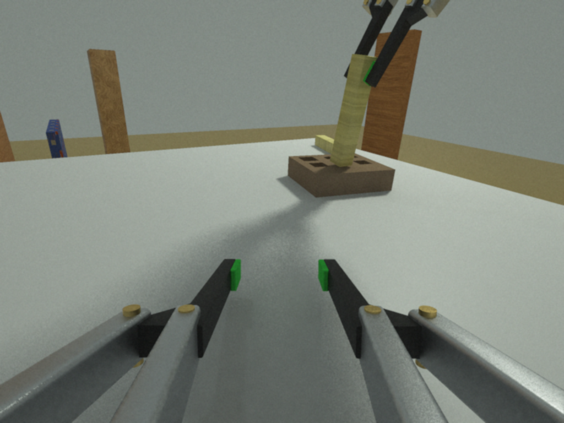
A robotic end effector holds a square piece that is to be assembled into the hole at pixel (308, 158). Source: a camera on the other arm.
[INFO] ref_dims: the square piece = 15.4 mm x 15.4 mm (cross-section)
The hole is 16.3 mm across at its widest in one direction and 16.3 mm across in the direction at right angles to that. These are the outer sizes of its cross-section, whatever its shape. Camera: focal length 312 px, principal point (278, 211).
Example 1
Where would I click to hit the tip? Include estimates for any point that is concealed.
(340, 163)
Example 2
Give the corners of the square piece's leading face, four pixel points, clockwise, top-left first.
(329, 160), (341, 159), (352, 165), (339, 166)
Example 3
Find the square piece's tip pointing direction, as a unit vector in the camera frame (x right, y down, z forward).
[-0.12, 0.86, 0.49]
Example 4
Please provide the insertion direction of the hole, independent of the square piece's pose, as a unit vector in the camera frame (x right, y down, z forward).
[-0.04, 0.92, 0.39]
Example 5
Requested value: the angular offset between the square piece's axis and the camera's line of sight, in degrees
71
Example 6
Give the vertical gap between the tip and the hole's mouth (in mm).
2.9
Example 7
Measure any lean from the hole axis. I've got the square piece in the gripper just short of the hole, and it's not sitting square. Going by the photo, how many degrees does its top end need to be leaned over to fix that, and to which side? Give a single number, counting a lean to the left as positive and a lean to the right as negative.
5°
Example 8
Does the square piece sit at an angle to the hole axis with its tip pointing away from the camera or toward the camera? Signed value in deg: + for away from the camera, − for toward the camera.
6
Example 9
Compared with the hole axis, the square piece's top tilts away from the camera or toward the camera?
Toward
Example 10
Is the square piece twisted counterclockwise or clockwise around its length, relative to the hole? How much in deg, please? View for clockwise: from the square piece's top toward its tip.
Can't tell exactly from this view: probably between 2° clockwise and 27° counterclockwise. A closer look or another angle would help.
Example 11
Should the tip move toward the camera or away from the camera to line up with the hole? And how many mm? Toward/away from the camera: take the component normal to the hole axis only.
Unclear from this view: somewhere between 7.0 mm away and 25.0 mm away. A closer look or another angle would help.
